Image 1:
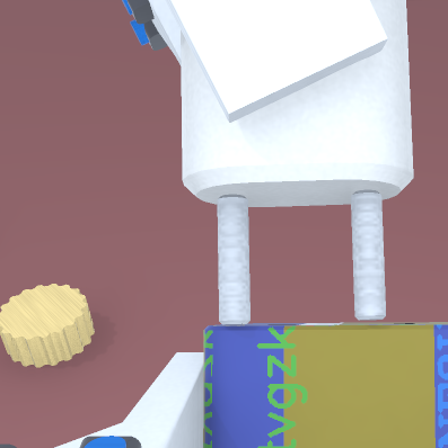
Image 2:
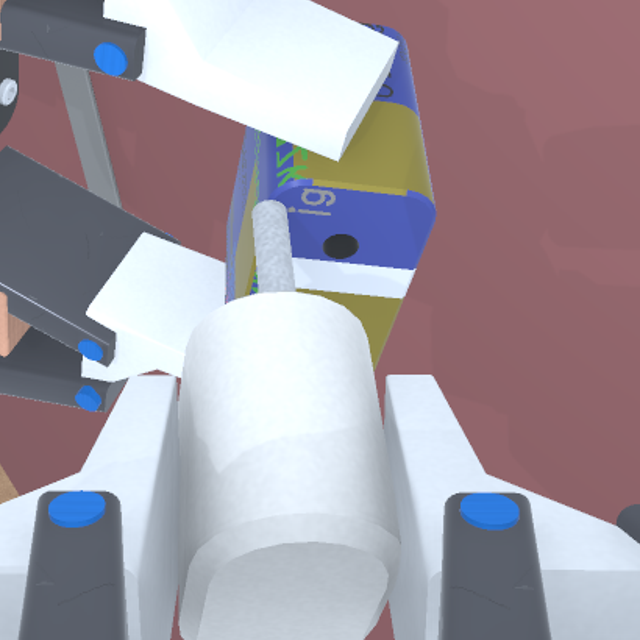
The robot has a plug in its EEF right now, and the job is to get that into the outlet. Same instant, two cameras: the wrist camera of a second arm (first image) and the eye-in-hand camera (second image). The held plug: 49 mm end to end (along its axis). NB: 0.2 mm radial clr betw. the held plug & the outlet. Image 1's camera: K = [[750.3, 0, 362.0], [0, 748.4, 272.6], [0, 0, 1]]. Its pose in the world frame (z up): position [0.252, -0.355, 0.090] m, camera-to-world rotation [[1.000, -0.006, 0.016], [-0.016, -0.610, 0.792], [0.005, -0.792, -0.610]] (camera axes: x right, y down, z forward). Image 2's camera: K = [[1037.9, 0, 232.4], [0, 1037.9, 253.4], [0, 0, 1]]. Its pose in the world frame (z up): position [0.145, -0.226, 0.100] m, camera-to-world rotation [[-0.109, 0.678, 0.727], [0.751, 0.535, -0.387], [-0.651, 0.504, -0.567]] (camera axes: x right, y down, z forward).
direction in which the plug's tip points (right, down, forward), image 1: [0.03, 0.99, -0.10]
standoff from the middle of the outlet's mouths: 0.5 mm
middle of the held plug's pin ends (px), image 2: [258, 262]
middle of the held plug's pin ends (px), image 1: [302, 322]
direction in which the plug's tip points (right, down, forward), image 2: [-0.04, -0.72, 0.70]
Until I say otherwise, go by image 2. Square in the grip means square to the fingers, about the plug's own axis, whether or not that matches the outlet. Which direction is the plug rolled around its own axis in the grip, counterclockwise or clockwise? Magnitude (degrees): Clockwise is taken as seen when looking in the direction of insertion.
clockwise, 9°
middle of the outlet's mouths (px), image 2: [325, 293]
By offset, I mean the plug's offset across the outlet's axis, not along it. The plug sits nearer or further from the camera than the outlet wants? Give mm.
Nearer, 7.4 mm.
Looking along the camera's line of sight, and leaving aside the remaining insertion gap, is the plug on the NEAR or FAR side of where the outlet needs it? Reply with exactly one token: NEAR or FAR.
NEAR
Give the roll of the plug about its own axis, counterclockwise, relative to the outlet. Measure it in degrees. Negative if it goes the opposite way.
1
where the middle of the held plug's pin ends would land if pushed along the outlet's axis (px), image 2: [258, 259]
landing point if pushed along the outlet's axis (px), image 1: [302, 325]
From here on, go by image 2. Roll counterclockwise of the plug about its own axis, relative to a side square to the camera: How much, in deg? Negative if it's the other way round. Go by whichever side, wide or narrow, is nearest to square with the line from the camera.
-11
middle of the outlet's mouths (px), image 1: [344, 324]
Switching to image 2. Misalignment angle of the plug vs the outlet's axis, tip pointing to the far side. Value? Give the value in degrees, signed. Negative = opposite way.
1
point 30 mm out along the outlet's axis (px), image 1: [343, 130]
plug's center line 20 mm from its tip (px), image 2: [269, 383]
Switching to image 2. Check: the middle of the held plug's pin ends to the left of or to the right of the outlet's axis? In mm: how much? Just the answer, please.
left, 8.8 mm
